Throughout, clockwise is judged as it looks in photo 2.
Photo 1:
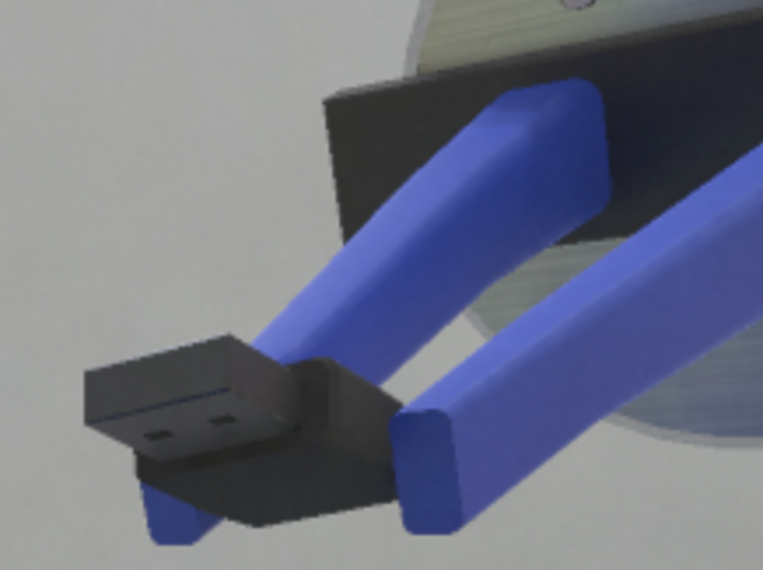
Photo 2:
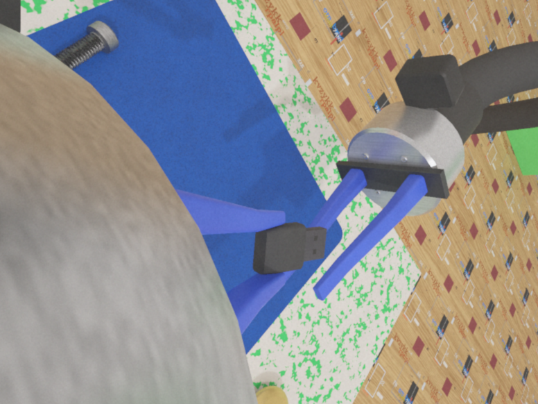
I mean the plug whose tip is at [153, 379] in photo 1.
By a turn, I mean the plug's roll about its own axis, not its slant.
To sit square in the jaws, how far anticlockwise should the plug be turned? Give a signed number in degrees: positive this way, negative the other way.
+8
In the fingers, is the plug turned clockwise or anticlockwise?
clockwise
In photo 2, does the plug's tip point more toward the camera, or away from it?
away
